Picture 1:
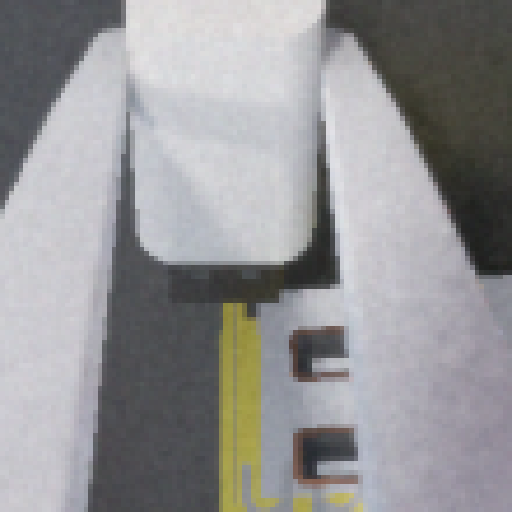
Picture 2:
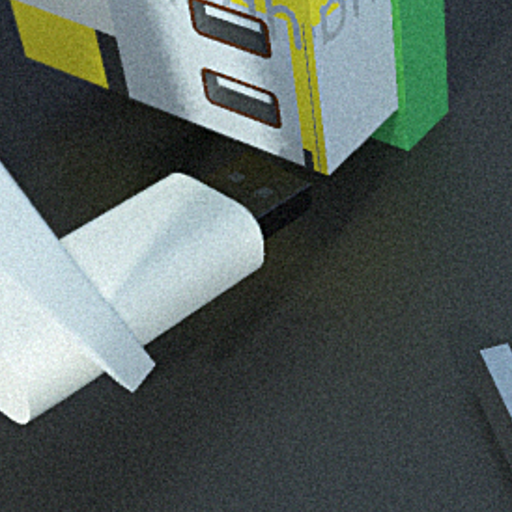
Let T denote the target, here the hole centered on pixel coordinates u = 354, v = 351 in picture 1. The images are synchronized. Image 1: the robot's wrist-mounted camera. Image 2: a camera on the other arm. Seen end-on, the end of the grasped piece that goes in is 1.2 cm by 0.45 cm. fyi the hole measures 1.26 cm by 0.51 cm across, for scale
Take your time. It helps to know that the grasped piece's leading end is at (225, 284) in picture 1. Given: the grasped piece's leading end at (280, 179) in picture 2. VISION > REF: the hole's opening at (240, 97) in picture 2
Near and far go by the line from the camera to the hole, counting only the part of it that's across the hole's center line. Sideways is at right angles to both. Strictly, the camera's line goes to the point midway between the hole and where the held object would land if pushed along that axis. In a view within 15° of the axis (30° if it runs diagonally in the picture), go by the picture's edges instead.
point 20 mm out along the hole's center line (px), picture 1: (340, 234)
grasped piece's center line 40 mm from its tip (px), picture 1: (225, 58)
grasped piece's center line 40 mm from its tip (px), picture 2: (46, 325)
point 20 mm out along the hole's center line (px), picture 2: (149, 176)
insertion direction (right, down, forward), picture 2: [0.55, -0.56, 0.61]
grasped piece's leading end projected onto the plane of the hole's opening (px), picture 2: (317, 144)
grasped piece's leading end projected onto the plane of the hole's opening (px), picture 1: (234, 333)
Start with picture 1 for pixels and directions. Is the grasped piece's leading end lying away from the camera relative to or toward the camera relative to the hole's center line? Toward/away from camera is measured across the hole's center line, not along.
away
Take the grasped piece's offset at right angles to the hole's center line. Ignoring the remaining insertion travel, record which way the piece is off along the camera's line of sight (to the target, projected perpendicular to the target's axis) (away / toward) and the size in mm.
Away, 5 mm
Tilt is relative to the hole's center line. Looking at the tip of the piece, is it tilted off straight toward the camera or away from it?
Away
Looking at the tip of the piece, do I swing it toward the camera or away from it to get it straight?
Toward
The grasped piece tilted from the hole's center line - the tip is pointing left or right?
left
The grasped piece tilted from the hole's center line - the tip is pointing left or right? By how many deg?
left, 6°
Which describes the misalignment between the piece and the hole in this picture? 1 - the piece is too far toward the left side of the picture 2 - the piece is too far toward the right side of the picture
1
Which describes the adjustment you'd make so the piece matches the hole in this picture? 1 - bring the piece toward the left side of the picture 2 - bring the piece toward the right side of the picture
2
